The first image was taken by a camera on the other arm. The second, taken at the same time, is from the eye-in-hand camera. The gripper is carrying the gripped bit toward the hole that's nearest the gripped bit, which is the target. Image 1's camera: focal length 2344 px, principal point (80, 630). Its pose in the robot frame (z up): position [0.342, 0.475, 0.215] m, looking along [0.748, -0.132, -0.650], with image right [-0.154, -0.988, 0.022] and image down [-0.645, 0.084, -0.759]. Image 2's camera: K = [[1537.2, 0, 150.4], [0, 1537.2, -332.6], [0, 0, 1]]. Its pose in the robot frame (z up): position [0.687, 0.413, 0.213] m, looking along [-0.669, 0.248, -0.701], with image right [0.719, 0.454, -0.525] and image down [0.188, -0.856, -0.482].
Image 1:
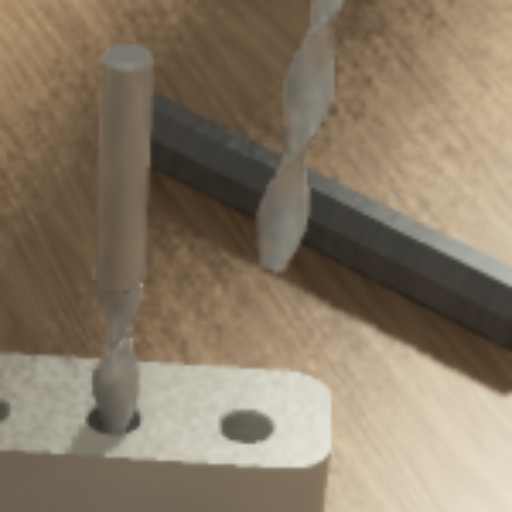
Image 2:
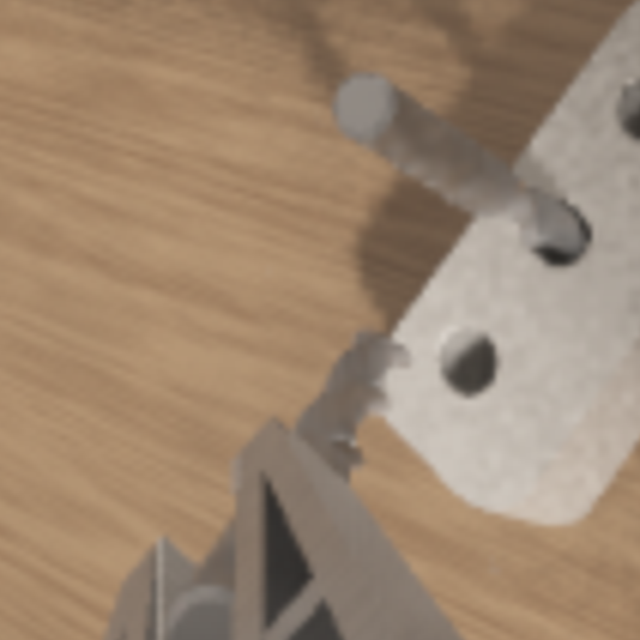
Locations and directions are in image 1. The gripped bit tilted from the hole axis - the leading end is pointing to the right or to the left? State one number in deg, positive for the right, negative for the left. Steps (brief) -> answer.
Leading end at (272, 268)
30 mm back along its center line: (318, 43)
If it were straight, that would be at (290, 65)
The difference has a component of 26.8 px to the right
At about 7.74 px/mm, that's 26.8 / 7.74 = 3.5 mm
Its rear end leans asin(3.5 / 30) = 7° that way, so its leading end points to the left
Final answer: -7

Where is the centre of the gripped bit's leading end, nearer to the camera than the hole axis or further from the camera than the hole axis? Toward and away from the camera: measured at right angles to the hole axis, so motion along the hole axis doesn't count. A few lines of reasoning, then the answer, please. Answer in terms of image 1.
Image 1: leading end at (272, 268), hole at (246, 426)
Image 2: leading end at (383, 348), hole at (466, 360)
Let g be the gap along the axis, d the offset away from image 1's camera, and s the offset to the right in image 1
s ≈ 1.7 mm
In image 1 it looks 21.5 mm out along the axis: 0.82 g + 0.58 d = 21.5
In image 2 it looks 8.6 mm out along the axis: 0.39 g - 0.86 d + 0.32 s = 8.6
Solving: g = 24.9 mm, d = 1.9 mm
Final answer: further

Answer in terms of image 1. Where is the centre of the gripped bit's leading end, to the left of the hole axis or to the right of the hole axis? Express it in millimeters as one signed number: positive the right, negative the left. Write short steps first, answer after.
Leading end at (272, 268), hole at (246, 426)
Gap along the axis ≈ 24.9 mm
Pushed straight in, it lands at (259, 418)
Its miss has a component of 12.2 px to the right
Scale that way ≈ 7.05 px/mm
Offset = 12.2 / 7.05 = 1.7 mm
Final answer: 1.7

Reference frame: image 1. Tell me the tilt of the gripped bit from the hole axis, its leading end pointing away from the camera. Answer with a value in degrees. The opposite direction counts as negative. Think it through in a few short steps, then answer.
If it were straight, the gripped bit would be seen about 58° from end-on
It's seen about 85° from end-on
Its rear end leans 85 - 58 = 27° further from the camera, so its leading end points nearer to the camera
Final answer: -27
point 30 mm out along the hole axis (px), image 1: (261, 242)
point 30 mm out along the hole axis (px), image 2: (361, 313)
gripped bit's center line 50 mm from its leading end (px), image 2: (292, 508)
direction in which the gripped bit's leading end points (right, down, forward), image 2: [0.29, 0.16, 0.94]
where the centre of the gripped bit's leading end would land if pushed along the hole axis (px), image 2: (470, 383)

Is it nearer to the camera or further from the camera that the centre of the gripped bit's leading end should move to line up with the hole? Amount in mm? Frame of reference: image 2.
further, 1.3 mm

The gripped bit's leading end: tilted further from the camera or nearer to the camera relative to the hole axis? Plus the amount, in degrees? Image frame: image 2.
further, 22°

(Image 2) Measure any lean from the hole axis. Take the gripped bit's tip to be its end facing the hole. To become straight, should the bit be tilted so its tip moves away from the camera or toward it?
It should be tilted so its tip moves toward the camera.
